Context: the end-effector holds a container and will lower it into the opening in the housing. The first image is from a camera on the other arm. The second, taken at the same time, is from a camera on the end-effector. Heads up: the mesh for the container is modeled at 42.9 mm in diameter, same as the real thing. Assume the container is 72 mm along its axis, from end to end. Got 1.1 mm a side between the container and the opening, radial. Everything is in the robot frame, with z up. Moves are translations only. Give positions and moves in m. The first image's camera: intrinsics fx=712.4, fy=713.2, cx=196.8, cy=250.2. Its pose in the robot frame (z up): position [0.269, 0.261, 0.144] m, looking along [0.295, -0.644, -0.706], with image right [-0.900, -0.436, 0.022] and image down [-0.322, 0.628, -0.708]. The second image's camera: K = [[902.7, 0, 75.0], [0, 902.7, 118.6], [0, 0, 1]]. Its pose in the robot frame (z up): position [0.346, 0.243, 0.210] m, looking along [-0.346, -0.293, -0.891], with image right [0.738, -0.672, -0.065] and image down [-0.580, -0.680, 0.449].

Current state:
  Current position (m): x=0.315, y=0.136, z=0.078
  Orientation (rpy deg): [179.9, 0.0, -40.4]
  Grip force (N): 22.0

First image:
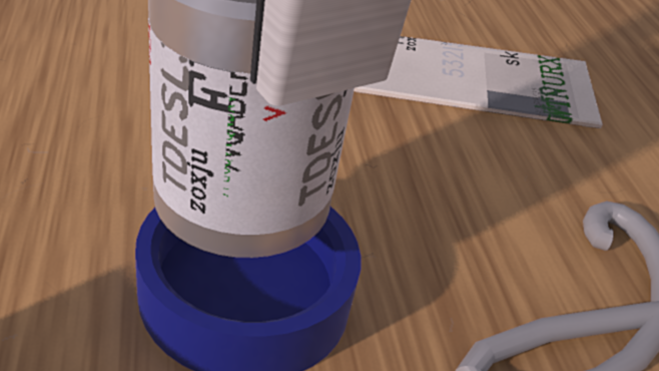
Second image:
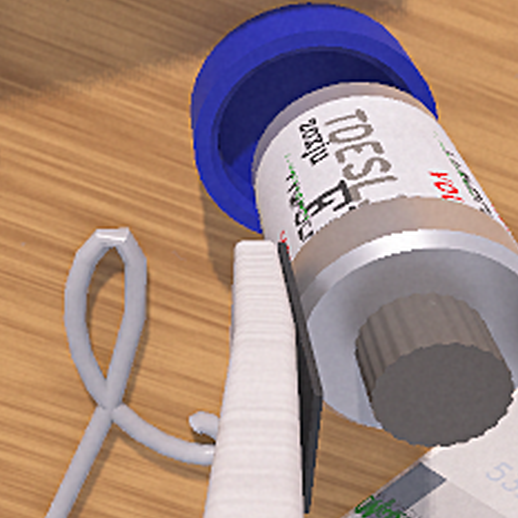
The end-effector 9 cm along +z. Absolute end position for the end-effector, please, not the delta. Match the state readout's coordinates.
x=0.315, y=0.136, z=0.168
